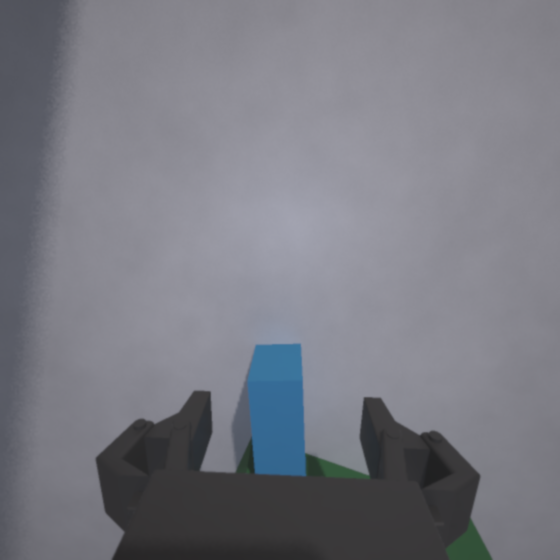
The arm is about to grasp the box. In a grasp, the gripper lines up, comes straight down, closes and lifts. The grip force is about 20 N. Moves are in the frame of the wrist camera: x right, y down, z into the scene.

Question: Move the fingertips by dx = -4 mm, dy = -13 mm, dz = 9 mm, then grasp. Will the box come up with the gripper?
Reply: No.
